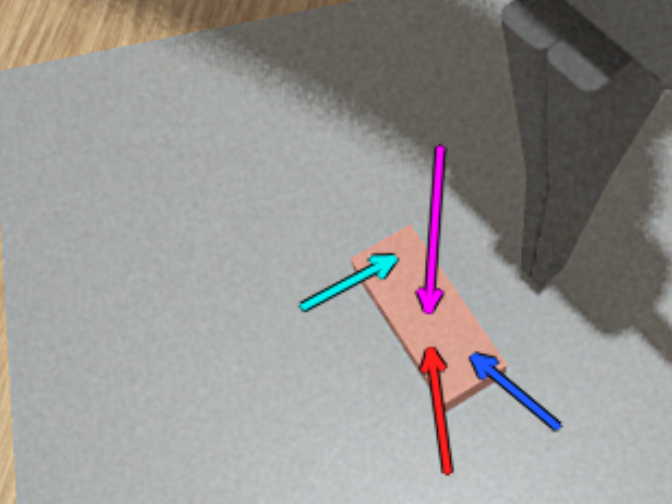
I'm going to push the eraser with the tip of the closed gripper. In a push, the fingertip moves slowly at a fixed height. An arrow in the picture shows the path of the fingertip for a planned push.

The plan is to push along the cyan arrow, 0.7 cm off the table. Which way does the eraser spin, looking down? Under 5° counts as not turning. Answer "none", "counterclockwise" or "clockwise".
clockwise
